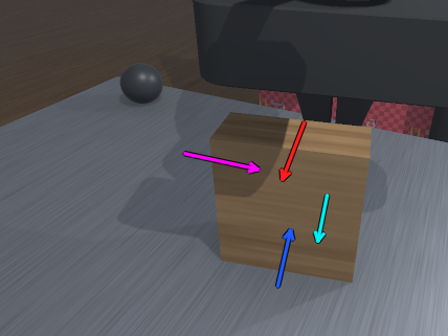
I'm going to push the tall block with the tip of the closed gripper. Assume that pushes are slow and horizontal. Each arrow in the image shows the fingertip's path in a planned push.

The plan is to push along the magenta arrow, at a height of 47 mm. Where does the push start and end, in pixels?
From (184, 153) to (257, 169)

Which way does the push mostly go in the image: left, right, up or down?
right

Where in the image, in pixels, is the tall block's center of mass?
(291, 198)

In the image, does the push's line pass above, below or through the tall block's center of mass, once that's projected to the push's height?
Through it

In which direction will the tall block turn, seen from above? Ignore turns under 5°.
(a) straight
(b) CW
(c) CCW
a
